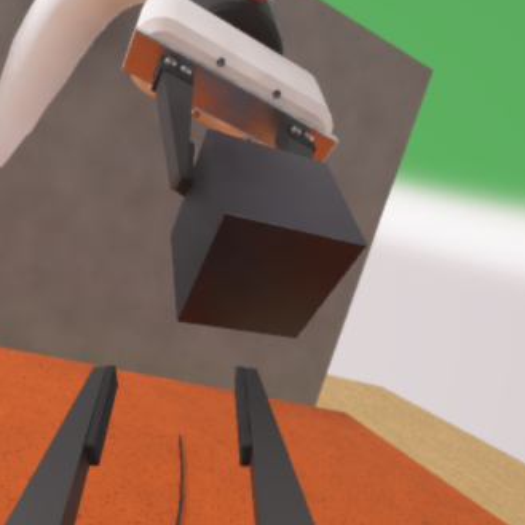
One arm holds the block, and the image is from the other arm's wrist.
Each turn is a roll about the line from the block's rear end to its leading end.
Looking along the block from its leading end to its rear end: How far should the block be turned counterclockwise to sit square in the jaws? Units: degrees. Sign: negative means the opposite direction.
-8
